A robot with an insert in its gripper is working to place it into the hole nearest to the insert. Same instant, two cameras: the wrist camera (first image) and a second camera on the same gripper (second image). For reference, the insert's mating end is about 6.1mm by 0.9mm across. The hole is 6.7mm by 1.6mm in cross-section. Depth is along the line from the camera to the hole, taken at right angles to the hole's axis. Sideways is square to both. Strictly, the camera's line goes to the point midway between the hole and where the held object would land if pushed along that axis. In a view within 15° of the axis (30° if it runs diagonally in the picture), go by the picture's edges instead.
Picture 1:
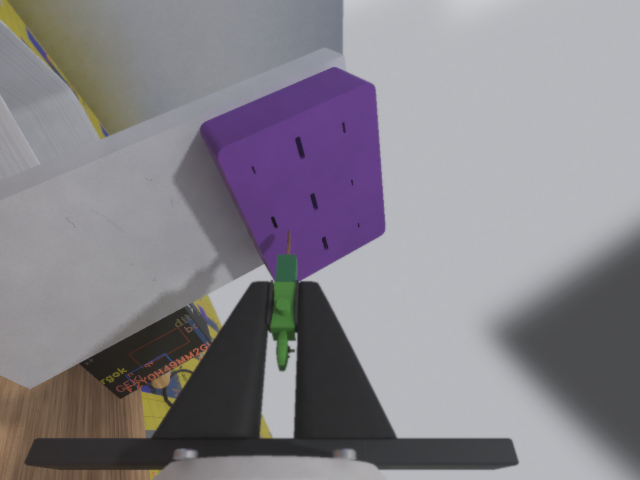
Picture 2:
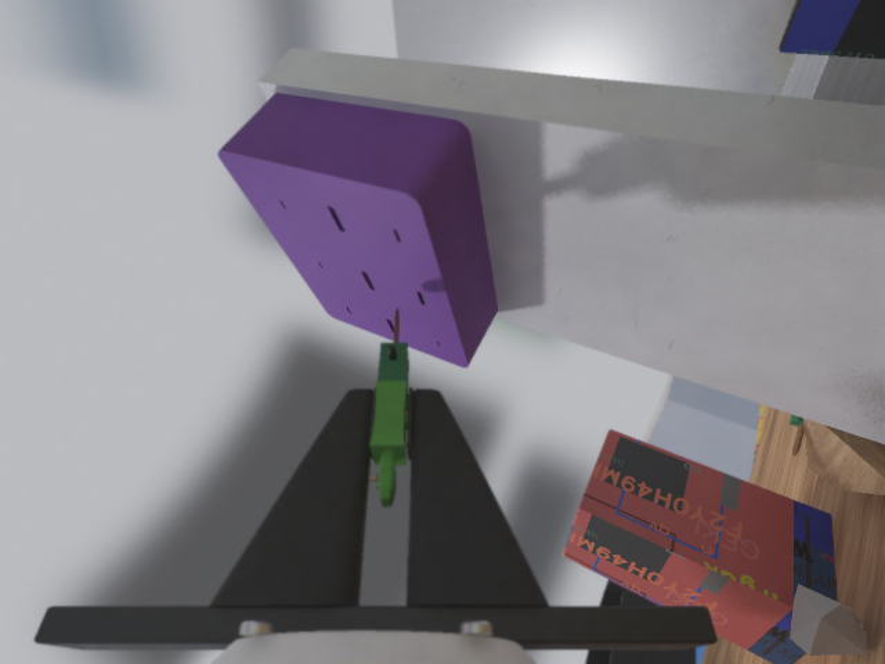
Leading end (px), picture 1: (289, 231)
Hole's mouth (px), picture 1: (274, 222)
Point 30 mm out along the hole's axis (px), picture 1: (306, 266)
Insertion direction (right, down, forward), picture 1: [-0.47, -0.58, 0.67]
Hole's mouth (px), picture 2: (421, 298)
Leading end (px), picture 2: (398, 311)
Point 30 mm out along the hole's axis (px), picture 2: (368, 382)
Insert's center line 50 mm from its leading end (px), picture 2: (387, 478)
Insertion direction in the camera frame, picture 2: [0.47, -0.80, 0.38]
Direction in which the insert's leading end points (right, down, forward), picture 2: [0.00, -0.80, 0.61]
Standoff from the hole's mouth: 7.6 mm
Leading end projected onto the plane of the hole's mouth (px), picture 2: (410, 291)
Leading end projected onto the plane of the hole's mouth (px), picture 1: (282, 222)
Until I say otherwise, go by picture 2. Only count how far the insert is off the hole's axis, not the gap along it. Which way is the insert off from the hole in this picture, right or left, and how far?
Left, 3.6 mm
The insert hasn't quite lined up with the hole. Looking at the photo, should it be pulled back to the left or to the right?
It should be pulled back to the right.
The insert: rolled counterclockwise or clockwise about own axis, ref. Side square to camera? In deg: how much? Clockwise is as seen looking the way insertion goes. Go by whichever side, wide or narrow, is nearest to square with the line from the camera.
Unclear from this view: somewhere between 14° clockwise and 17° counterclockwise. A closer look or another angle would help.
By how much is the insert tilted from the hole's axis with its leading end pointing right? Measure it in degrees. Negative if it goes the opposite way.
-22
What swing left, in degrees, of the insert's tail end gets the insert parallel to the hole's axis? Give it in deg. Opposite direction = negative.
22
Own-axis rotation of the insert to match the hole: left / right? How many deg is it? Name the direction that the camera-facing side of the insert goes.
Left, 10°
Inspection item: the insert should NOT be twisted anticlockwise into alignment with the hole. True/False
False
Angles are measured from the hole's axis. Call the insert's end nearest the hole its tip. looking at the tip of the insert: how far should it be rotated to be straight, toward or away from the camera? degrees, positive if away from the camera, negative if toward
-21°
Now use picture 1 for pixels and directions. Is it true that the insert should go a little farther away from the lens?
No
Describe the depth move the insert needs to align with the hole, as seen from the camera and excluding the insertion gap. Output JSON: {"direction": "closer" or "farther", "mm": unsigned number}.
{"direction": "closer", "mm": 2.4}
